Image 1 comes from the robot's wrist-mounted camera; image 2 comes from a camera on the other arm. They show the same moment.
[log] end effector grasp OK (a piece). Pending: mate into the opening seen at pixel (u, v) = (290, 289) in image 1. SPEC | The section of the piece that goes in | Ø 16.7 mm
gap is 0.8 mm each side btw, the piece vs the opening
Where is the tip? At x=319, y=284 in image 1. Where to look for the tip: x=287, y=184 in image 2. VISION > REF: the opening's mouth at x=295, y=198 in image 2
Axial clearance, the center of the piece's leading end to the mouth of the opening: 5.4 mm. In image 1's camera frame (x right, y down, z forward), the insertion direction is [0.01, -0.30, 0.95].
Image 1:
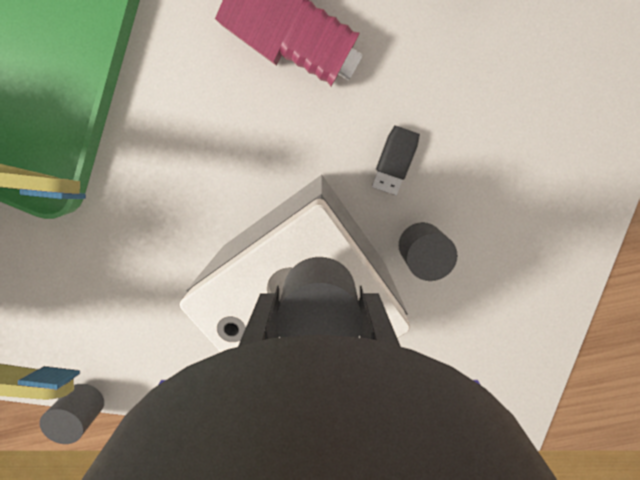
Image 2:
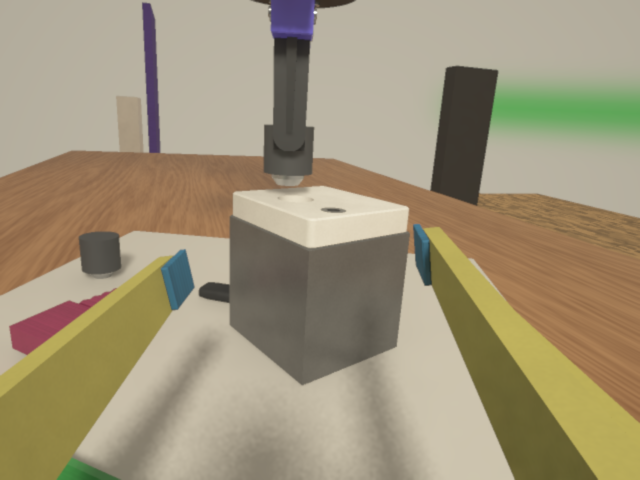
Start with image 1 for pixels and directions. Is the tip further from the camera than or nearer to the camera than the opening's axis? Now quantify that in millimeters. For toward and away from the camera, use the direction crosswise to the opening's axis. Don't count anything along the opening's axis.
Nearer, 5.8 mm
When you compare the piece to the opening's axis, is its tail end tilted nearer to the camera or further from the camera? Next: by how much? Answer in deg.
0 degrees
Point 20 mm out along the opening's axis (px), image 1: x=285, y=314
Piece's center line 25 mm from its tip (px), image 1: x=319, y=316
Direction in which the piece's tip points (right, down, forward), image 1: [0.00, -0.29, 0.96]
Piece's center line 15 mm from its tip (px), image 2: x=288, y=154
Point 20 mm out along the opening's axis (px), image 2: x=297, y=158
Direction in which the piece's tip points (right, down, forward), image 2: [-0.05, 0.96, 0.26]
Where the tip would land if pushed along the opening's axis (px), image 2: x=287, y=194
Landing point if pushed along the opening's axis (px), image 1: x=319, y=278
